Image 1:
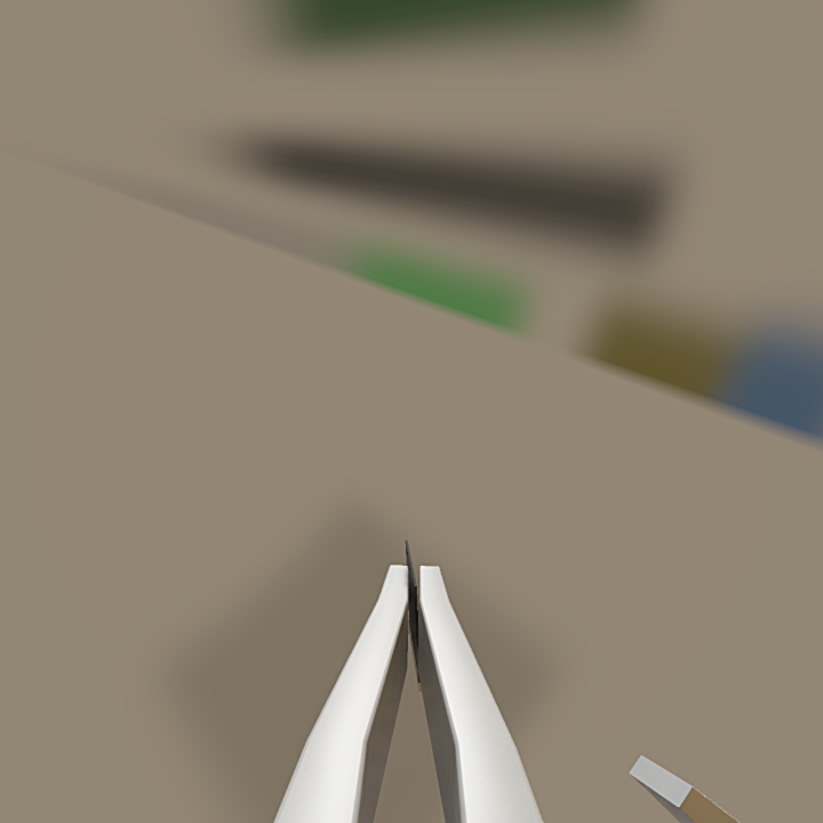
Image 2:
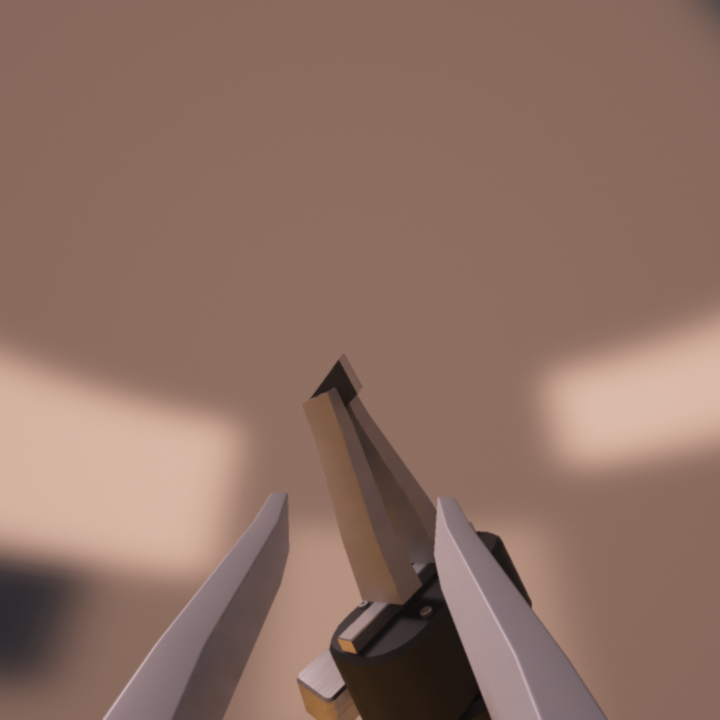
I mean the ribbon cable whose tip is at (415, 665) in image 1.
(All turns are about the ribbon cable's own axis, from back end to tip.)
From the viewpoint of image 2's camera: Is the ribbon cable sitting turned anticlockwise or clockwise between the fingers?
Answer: Clockwise
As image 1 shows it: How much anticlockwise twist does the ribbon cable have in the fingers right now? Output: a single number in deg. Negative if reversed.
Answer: 10
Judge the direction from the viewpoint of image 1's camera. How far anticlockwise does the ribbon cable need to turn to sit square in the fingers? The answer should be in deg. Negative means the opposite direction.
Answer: -10
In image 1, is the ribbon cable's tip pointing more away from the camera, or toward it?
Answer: Away
